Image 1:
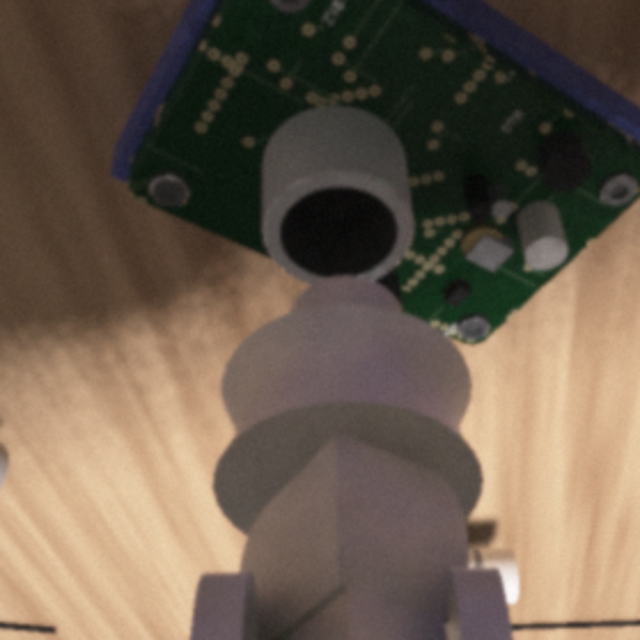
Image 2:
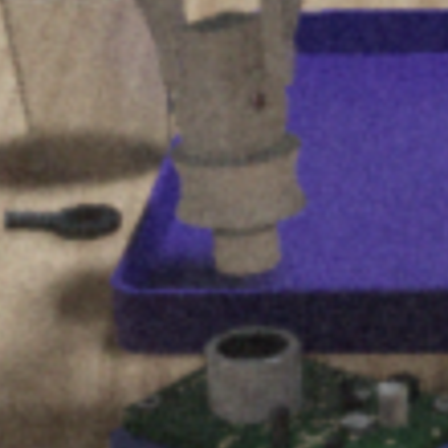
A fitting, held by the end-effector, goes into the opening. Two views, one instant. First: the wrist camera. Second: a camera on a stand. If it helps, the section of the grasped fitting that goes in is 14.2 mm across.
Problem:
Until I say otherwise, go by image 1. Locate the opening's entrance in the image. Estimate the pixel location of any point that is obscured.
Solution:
[339, 234]
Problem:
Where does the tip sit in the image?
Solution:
[346, 317]
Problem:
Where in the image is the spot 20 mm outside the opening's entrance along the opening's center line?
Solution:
[346, 343]
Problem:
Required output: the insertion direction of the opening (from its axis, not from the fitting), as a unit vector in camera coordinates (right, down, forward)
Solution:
[-0.07, -0.83, 0.56]
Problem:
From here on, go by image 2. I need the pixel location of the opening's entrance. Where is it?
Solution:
[252, 345]
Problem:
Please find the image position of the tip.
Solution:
[248, 263]
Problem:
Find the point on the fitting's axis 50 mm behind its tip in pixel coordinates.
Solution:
[223, 40]
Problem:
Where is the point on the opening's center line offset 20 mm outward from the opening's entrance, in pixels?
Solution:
[245, 262]
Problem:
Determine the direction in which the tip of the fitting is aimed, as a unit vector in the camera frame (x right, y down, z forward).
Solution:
[0.07, 0.91, 0.42]
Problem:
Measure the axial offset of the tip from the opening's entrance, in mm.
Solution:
18.5 mm
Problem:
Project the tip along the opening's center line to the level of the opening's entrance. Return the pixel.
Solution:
[254, 340]
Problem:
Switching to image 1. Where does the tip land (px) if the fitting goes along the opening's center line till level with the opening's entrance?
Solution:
[339, 217]
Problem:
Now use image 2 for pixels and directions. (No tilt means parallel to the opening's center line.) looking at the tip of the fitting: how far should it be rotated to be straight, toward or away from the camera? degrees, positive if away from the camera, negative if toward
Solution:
+3°
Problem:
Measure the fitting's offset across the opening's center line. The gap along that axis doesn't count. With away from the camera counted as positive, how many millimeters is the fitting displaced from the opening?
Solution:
3.0 mm
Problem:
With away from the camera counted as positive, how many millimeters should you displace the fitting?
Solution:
-3.0 mm
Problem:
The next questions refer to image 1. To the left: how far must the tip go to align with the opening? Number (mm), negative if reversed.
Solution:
+0.2
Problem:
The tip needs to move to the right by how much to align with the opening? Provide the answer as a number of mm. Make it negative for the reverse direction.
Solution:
-0.2
